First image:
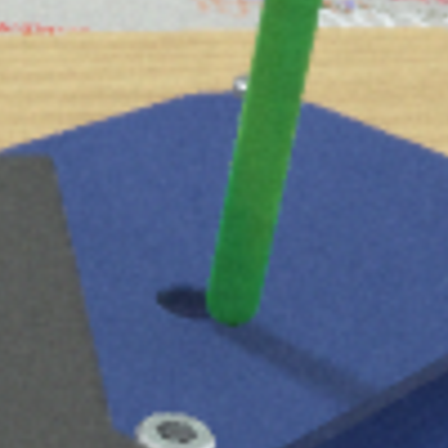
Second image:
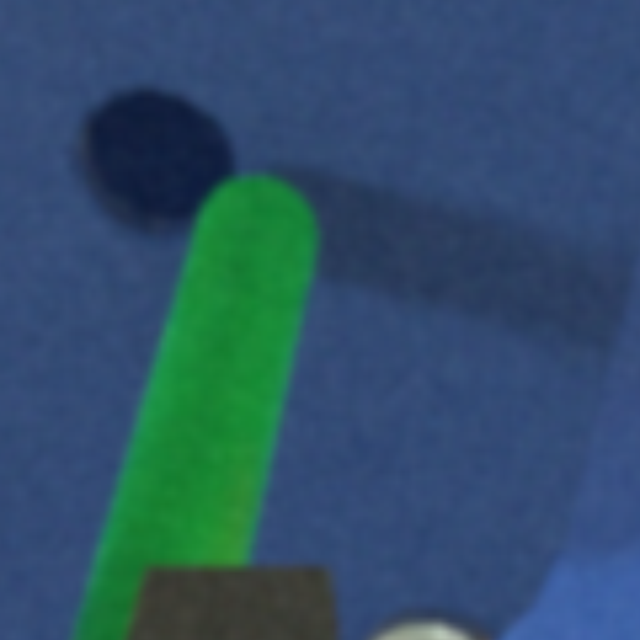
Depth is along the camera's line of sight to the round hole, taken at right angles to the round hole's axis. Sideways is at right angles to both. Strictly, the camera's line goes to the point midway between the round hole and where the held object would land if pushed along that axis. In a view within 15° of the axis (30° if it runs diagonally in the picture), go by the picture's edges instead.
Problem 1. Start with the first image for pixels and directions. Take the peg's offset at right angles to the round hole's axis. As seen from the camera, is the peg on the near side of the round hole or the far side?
near
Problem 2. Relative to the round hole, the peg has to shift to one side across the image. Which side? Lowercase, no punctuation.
left
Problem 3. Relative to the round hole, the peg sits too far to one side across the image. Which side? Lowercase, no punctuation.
right
